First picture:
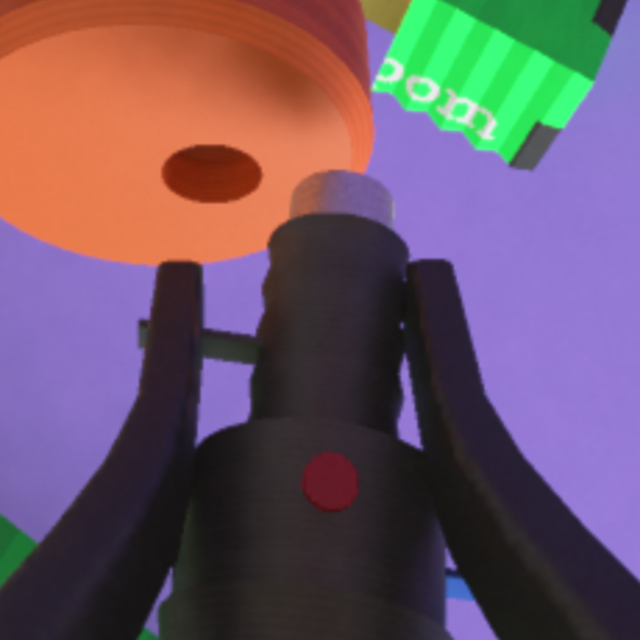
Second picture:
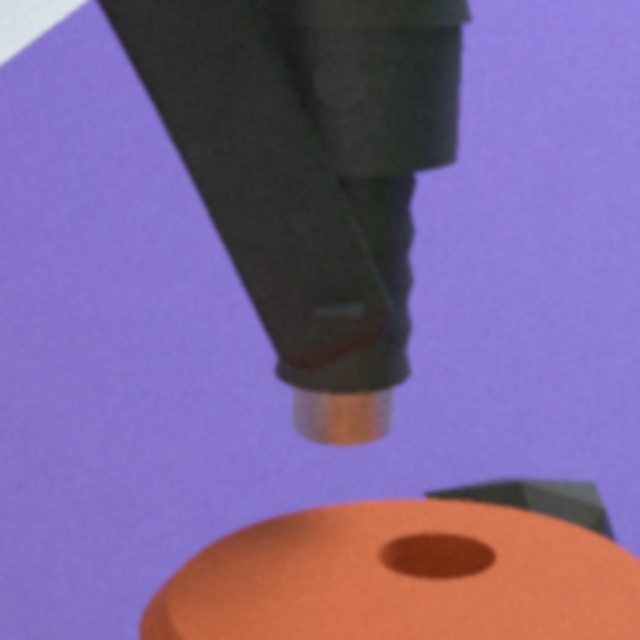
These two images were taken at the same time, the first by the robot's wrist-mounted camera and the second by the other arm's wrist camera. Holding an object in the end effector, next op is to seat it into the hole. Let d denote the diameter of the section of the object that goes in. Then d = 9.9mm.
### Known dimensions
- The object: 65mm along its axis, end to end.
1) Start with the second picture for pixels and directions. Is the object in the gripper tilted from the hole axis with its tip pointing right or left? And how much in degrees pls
left, 1°

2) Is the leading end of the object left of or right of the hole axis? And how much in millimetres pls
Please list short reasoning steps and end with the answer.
Tip at (342, 426), hole at (436, 555)
Gap along the axis ≈ 8.2 mm
Pushed straight in, it lands at (343, 506)
Its miss has a component of 93.0 px left
Scale that way ≈ 10.66 px/mm
Offset = 93.0 / 10.66 = 8.7 mm
Answer: left, 8.7 mm

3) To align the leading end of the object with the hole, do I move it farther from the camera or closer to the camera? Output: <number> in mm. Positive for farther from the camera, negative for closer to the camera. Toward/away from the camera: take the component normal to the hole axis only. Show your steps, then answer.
The second picture: tip at (342, 426), hole at (436, 555)
The first picture: tip at (343, 199), hole at (211, 174)
Let g be the gap along the axis, d the offset away from the second picture's camera, and s the offset to the right in the second picture
s ≈ -8.7 mm
In the second picture it looks 12.2 mm out along the axis: 0.92 g + 0.39 d + 0.02 s = 12.2
In the first picture it looks 12.6 mm across the axis (right is positive): 1.0 d - 0.03 s = 12.6
Solving: g = 8.2 mm, d = 12.3 mm
Answer: -12.3

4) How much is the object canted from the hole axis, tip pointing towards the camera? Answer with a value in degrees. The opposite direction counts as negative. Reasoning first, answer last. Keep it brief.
If it were straight, the object would be seen about 74° from end-on
It's seen about 67° from end-on
Its tail end leans 74 - 67 = 7° closer to the camera, so its tip points farther from the camera
Answer: -7
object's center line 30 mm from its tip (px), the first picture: (314, 525)
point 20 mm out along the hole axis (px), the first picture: (203, 352)
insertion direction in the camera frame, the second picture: [0.00, 0.96, 0.27]
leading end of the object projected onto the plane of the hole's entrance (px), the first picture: (339, 130)
